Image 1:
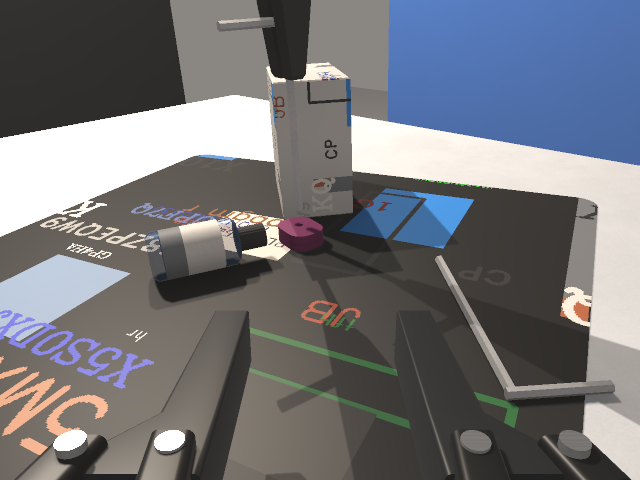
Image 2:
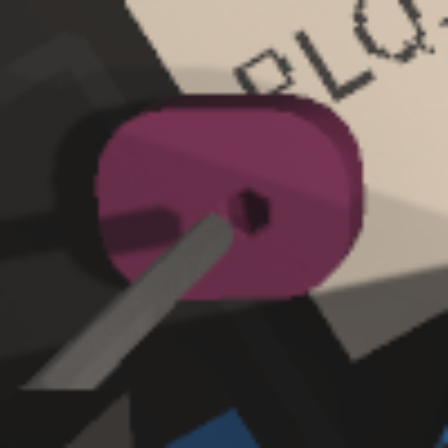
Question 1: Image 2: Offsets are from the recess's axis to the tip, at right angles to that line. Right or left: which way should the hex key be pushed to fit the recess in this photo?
It should be pushed to the right.
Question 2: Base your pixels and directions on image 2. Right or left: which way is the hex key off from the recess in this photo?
It's off to the left.
